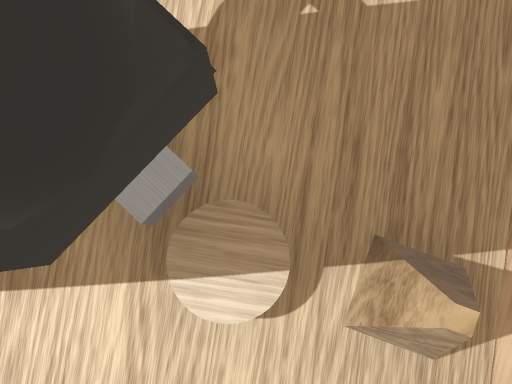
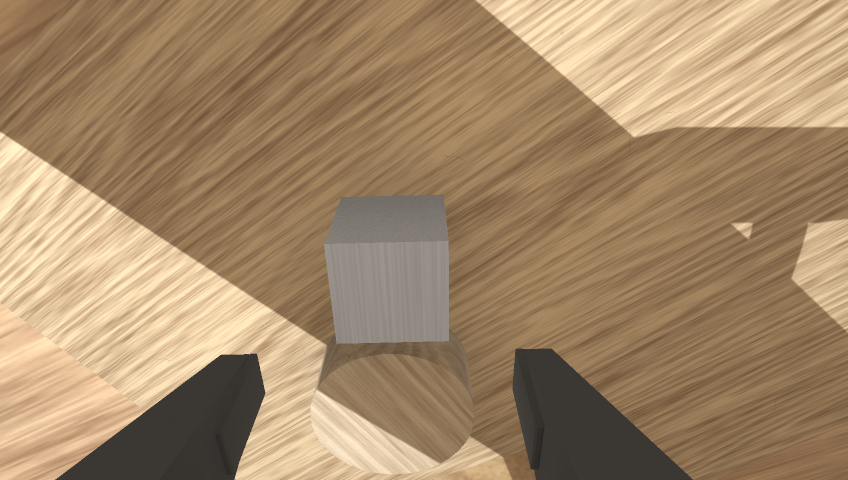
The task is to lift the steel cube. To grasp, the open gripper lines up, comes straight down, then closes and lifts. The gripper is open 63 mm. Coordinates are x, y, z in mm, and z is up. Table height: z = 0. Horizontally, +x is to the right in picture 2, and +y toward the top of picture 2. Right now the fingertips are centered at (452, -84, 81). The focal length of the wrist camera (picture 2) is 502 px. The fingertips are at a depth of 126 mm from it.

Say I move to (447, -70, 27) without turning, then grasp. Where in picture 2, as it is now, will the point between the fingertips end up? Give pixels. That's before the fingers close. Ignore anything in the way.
(379, 227)

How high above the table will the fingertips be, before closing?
27 mm

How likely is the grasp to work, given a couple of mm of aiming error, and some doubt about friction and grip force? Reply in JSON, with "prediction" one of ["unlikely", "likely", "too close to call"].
{"prediction": "likely"}
